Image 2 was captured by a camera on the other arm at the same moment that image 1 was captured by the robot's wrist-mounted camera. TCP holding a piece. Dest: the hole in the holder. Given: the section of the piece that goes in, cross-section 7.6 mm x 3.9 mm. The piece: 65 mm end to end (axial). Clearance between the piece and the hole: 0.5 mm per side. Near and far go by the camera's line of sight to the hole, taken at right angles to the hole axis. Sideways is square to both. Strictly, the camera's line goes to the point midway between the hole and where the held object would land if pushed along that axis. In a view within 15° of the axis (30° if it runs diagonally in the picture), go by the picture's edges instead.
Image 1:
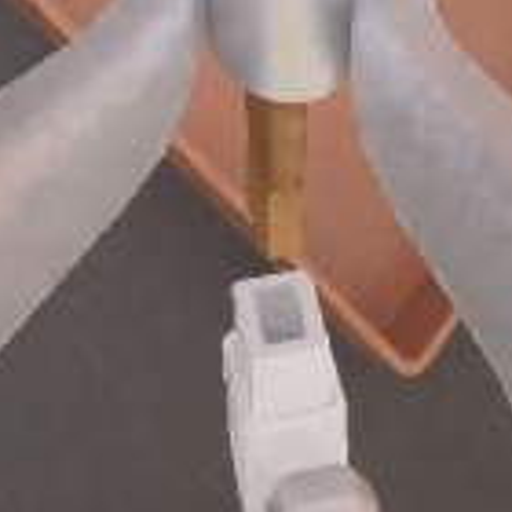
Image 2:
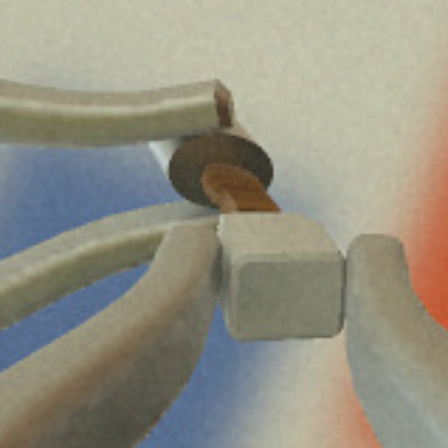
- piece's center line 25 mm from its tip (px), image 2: (223,174)

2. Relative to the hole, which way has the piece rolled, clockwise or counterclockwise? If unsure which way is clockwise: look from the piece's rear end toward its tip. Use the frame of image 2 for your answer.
counterclockwise
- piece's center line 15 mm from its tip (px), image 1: (275,126)
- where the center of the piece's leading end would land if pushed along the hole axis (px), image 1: (277,304)
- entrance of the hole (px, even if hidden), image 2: (259,240)

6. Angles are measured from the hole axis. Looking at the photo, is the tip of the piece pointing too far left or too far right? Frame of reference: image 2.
It's pointing too far right.
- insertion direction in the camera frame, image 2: [0.23, 0.13, -0.97]
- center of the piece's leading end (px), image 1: (273,231)
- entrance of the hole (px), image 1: (279,313)
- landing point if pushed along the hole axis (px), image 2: (268,240)
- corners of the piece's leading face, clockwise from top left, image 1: (247,212), (279,203), (301,252), (268,261)
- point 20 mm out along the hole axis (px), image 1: (272,166)
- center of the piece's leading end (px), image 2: (257,220)

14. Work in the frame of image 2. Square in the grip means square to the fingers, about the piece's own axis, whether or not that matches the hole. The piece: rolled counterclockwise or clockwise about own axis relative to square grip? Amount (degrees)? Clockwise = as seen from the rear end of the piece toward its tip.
21 degrees counterclockwise

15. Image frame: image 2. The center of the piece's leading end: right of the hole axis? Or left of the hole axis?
right

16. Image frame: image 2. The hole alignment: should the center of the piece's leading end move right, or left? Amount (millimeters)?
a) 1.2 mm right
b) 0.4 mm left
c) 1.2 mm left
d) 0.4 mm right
c
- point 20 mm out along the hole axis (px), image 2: (240,203)

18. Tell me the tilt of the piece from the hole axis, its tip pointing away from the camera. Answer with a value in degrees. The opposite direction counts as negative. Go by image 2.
+5

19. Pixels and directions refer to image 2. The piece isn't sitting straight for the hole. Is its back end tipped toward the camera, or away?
Toward

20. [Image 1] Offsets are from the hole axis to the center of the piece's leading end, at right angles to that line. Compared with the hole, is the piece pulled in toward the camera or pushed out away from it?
Pushed out

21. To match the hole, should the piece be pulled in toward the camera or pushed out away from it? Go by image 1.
Pulled in
